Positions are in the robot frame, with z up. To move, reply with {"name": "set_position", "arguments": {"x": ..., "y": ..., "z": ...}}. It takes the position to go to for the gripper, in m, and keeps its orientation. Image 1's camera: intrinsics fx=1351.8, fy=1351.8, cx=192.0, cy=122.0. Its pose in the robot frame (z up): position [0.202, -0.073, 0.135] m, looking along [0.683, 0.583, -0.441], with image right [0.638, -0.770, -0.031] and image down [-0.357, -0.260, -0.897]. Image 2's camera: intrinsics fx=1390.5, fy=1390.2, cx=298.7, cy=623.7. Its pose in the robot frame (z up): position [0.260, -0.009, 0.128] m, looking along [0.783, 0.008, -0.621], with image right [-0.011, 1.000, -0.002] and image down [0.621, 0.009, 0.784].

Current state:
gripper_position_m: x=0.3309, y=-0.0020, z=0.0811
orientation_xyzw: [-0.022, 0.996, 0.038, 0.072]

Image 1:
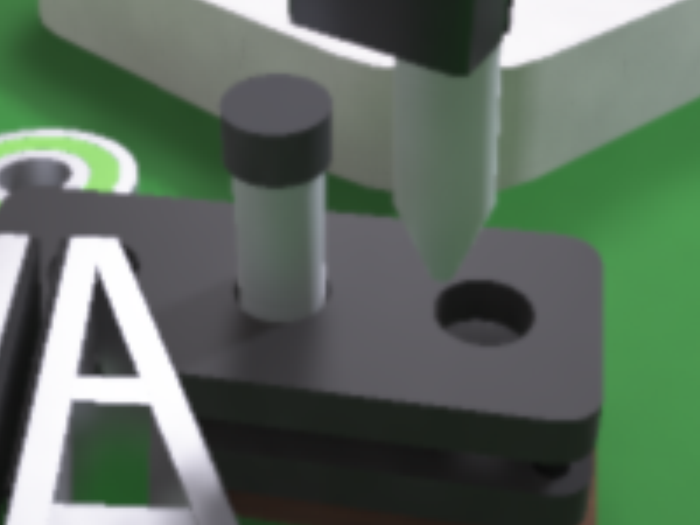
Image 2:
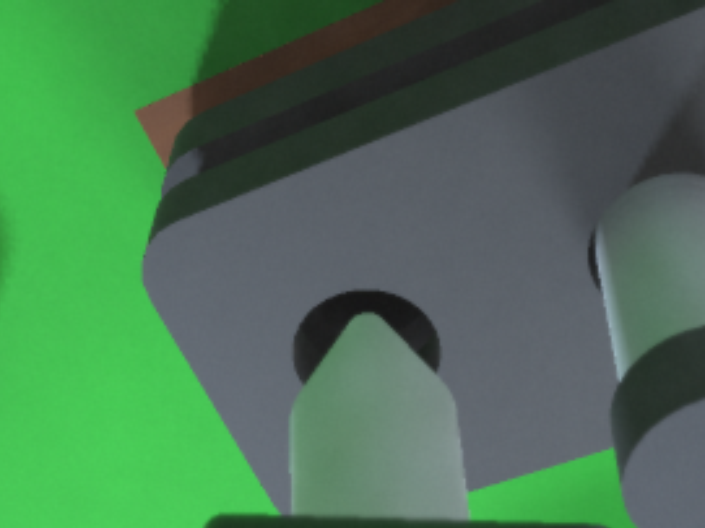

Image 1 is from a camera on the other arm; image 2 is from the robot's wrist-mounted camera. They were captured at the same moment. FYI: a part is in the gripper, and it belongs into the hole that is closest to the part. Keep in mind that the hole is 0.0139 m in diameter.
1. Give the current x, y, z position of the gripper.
x=0.3309, y=-0.0020, z=0.0811
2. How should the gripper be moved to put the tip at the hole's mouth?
{"name": "set_position", "arguments": {"x": 0.3455, "y": -0.0009, "z": 0.0671}}
